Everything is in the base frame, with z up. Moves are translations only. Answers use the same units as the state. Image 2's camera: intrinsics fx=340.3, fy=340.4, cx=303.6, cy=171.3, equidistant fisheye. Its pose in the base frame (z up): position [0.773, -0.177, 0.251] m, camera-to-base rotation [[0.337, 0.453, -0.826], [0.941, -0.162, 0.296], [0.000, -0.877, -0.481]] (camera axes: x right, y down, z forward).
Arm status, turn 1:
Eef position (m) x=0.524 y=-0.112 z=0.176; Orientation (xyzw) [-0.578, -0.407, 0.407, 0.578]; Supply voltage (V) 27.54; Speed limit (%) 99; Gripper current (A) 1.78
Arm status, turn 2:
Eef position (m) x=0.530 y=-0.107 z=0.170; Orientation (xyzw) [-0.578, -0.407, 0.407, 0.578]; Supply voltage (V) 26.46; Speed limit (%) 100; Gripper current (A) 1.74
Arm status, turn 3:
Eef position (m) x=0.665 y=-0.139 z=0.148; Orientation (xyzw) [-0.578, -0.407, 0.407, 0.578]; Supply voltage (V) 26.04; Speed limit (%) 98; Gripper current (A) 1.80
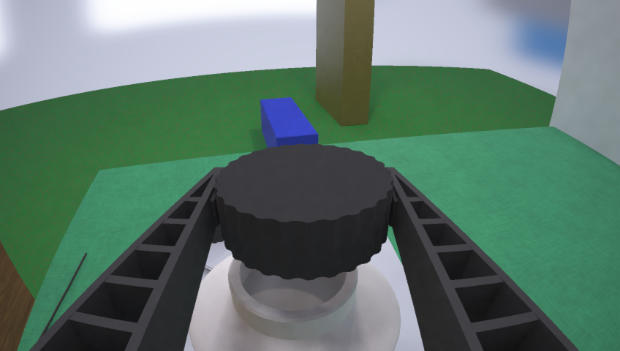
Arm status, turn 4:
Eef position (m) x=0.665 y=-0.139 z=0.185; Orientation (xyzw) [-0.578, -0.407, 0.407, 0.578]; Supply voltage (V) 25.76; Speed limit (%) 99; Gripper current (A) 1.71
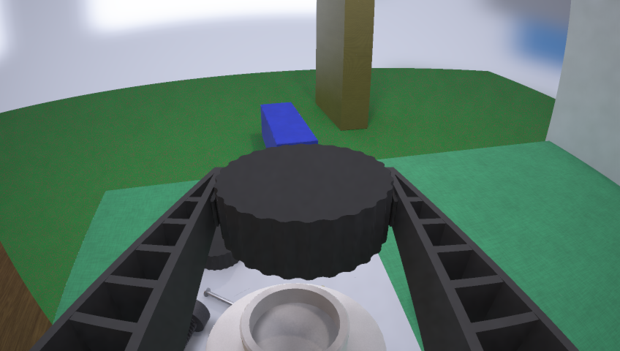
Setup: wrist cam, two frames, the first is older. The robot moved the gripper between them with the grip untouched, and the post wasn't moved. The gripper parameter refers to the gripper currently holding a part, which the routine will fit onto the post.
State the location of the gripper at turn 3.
x=0.665 y=-0.139 z=0.148
